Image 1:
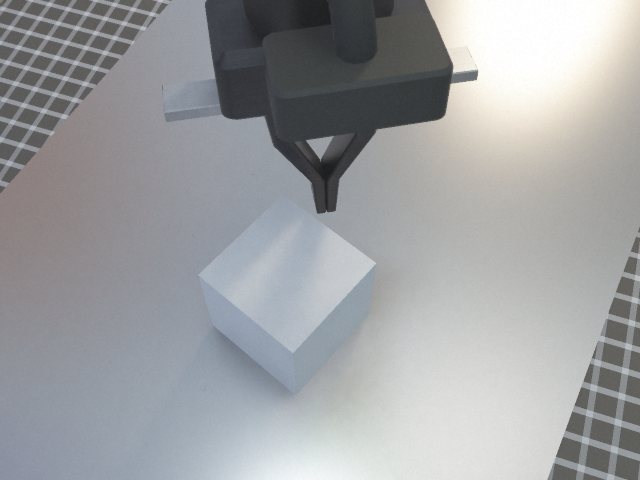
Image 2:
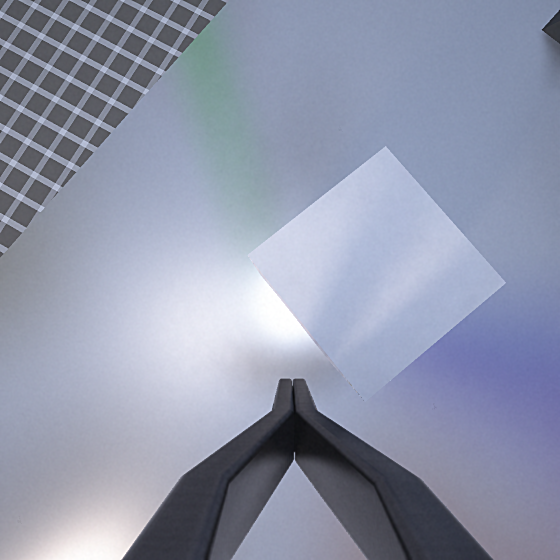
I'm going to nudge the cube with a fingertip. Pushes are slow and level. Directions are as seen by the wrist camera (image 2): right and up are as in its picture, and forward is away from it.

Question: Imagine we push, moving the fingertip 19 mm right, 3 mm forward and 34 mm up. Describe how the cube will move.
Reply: It slides along with almost no turn.

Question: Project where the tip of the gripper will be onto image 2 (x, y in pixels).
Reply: (341, 306)

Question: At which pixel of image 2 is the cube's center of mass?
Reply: (353, 278)

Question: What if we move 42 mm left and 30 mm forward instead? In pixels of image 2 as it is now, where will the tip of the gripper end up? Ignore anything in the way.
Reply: (198, 374)

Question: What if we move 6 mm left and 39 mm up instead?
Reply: (274, 292)
